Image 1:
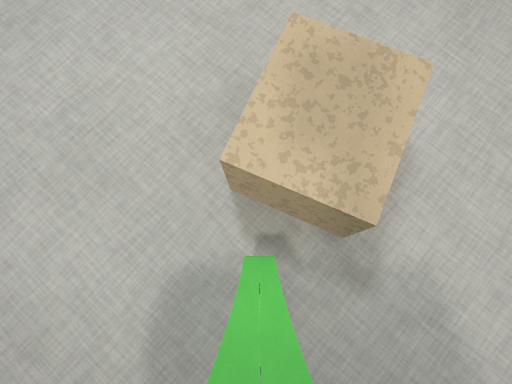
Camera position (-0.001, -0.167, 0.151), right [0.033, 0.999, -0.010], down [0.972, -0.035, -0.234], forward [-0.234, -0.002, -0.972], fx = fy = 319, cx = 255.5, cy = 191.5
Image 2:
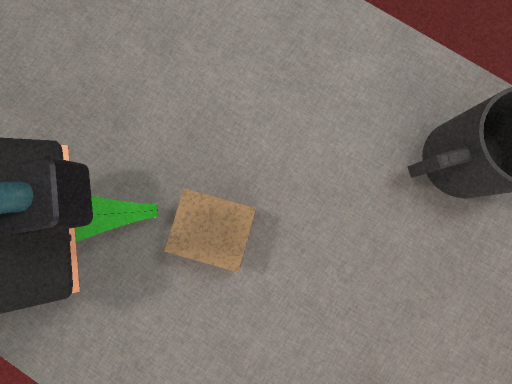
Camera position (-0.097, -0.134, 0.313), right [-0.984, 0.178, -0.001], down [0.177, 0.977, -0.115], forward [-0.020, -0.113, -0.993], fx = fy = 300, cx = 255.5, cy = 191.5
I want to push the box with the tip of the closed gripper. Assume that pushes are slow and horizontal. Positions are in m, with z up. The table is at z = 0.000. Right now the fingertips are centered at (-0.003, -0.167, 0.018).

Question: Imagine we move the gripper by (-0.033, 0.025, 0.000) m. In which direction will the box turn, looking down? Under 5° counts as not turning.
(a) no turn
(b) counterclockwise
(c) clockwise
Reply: b

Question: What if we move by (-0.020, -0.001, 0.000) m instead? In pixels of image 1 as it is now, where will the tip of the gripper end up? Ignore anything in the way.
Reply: (255, 213)
